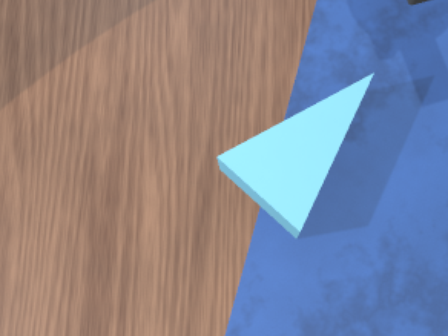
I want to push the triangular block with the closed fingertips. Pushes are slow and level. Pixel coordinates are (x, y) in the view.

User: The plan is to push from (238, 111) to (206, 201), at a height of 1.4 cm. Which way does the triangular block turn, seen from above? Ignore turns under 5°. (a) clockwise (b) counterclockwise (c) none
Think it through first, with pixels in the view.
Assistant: In the view, it goes mostly down.
The center of mass is at (296, 159).
The push's line passes left of the center of mass.
Pushing down, left of the center of mass, turns it counterclockwise.
Answer: b
